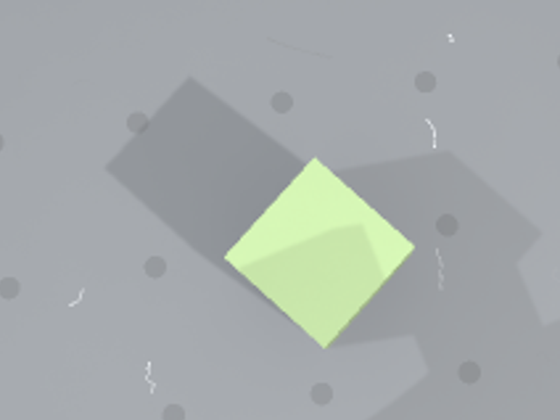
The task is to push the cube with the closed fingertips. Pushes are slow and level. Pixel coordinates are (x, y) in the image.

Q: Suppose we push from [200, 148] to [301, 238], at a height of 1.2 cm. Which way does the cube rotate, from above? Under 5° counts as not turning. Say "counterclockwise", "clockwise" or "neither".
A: neither
